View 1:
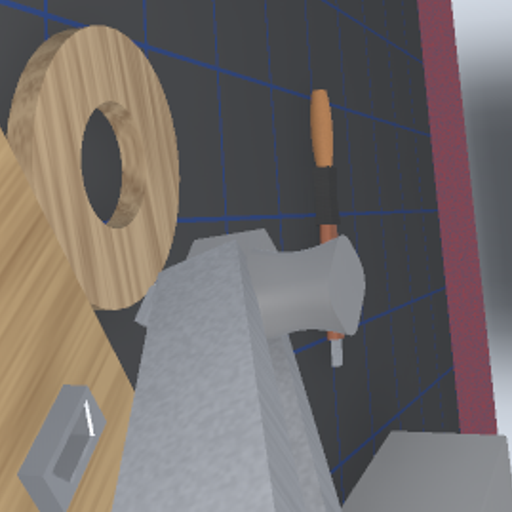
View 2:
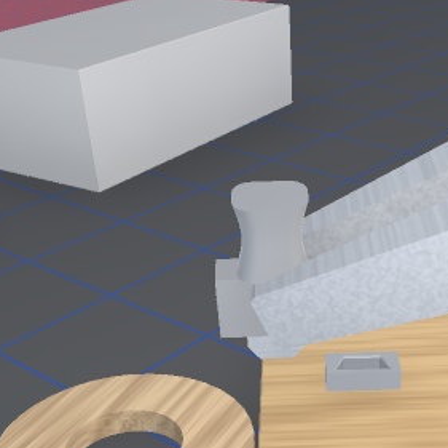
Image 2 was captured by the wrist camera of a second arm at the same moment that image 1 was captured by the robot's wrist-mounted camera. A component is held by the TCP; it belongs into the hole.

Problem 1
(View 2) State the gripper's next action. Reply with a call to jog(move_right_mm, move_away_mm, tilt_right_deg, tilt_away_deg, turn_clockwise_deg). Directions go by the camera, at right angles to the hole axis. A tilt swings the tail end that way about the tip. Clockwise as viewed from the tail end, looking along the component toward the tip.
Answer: jog(17.1, 10.1, -1, 8, 2)

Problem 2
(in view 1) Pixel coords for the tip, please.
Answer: (145, 309)

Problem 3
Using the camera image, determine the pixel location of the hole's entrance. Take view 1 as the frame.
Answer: (76, 447)

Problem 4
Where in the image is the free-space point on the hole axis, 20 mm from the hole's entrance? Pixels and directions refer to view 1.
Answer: (200, 454)

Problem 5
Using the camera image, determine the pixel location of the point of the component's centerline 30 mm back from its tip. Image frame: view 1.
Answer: (325, 286)

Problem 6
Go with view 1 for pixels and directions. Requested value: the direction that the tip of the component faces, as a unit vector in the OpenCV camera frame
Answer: [-0.85, 0.23, 0.47]

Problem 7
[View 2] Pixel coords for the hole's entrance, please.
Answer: (362, 362)

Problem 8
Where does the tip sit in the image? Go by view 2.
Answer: (277, 354)

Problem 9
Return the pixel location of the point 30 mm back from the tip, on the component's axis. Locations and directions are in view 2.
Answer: (270, 213)

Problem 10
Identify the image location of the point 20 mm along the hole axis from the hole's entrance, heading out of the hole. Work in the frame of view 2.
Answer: (364, 274)

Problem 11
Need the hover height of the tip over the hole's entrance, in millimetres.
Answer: 8 mm

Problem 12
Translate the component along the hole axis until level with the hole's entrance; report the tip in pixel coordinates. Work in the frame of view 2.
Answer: (279, 390)

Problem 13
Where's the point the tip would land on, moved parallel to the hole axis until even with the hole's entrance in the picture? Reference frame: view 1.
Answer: (98, 310)

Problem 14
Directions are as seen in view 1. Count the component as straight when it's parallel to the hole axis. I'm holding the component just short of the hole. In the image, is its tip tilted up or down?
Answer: Down

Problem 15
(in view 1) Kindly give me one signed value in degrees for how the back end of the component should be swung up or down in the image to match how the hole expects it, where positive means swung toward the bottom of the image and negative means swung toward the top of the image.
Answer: +5°

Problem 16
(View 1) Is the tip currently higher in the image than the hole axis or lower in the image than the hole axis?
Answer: higher

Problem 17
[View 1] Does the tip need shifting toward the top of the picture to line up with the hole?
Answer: no
